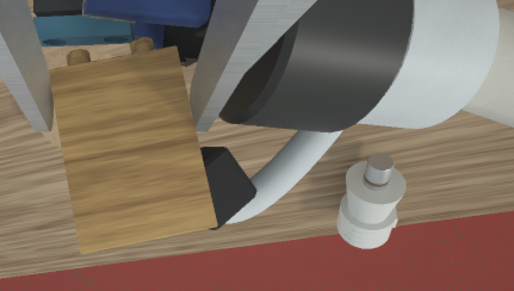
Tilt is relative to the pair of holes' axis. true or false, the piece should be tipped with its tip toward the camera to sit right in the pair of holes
true

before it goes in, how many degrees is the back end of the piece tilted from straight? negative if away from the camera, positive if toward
+8°

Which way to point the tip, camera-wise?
Toward the camera.

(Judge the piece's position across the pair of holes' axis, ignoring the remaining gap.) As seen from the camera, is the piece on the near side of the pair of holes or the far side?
near

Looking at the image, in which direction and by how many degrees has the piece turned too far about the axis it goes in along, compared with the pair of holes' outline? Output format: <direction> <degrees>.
clockwise 9

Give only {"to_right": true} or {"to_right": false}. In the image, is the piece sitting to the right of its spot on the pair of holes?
{"to_right": true}

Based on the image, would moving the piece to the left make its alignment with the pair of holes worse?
No

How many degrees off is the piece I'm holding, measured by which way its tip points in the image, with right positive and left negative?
-10°

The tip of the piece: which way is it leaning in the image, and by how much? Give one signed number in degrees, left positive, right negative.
10°
